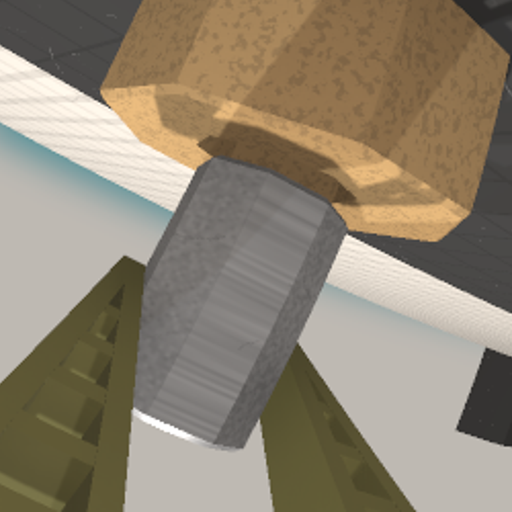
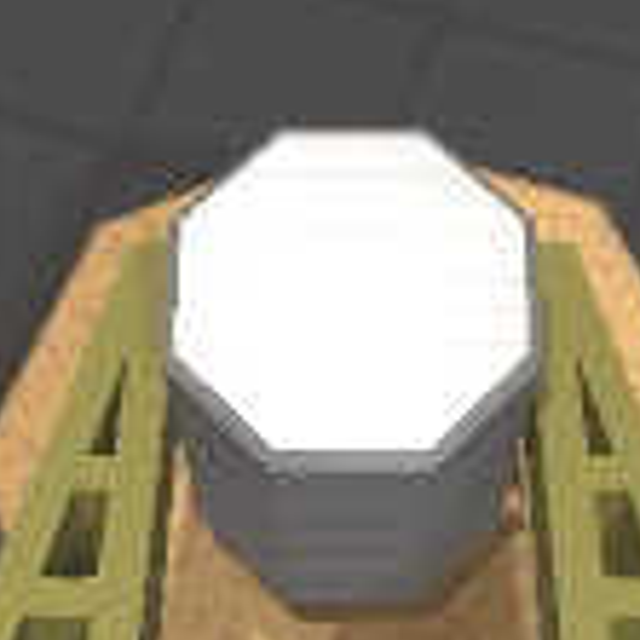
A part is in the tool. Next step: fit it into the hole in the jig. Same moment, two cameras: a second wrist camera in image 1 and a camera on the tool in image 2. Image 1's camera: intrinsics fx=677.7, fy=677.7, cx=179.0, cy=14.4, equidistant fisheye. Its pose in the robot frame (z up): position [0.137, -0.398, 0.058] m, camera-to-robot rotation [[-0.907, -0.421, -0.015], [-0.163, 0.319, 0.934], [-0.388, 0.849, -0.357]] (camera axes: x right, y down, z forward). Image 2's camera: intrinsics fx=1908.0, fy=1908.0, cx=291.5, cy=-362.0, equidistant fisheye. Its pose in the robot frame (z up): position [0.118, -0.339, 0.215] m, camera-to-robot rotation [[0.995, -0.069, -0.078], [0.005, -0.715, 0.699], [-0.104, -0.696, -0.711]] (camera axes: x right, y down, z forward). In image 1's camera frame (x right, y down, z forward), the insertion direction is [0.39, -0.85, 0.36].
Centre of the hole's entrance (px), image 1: (275, 172)
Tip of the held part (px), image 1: (274, 191)
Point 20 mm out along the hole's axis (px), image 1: (235, 270)
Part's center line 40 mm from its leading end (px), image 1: (178, 384)
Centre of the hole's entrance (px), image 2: (366, 476)
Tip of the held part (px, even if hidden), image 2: (351, 465)
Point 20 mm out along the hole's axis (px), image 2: (350, 405)
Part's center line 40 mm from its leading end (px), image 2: (351, 319)
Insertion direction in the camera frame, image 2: [0.10, 0.70, 0.71]
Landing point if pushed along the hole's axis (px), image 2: (353, 477)
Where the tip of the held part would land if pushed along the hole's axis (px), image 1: (281, 174)

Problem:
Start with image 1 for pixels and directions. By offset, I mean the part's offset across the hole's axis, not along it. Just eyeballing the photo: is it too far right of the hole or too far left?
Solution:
It's too far right.

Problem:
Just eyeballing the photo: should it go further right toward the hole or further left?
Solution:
It should go further left.

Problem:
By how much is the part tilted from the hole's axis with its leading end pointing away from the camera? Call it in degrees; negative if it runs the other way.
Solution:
3

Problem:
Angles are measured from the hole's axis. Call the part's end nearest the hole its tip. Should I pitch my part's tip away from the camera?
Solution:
No.

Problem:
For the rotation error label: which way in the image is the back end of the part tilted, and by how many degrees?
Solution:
Left, 4°
